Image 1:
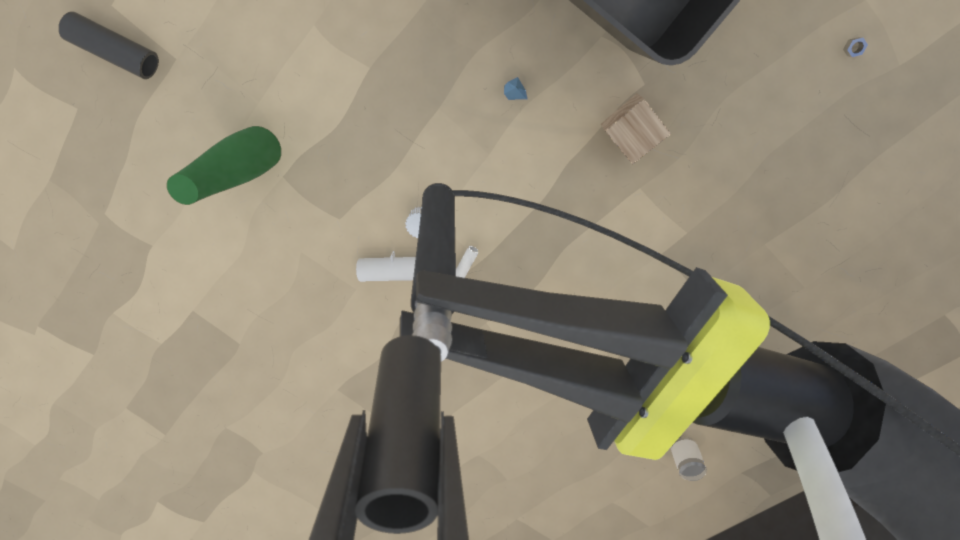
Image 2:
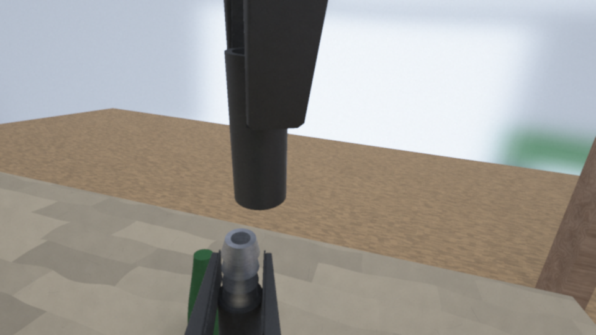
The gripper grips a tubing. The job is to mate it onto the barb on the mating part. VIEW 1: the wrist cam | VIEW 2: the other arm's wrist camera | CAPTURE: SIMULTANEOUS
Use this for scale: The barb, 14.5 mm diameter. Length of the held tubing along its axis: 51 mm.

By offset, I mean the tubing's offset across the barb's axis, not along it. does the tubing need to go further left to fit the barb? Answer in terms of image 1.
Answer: no
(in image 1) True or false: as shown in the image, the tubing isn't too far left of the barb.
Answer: False
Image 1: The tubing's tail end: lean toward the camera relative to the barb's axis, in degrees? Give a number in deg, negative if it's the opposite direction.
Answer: -3
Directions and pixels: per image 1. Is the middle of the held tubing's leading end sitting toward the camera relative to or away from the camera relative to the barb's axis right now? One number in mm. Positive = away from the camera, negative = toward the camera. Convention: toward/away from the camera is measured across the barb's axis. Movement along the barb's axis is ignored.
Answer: -8.7
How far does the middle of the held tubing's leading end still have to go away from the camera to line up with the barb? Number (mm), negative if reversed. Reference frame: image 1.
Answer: 8.7
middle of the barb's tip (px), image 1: (431, 352)
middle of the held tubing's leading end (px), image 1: (411, 357)
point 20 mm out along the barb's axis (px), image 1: (429, 393)
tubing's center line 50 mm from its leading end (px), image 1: (397, 507)
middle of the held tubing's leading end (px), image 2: (260, 195)
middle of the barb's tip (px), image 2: (240, 238)
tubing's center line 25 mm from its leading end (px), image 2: (259, 133)
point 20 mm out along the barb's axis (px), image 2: (240, 191)
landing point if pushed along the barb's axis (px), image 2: (259, 223)
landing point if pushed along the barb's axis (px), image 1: (413, 331)
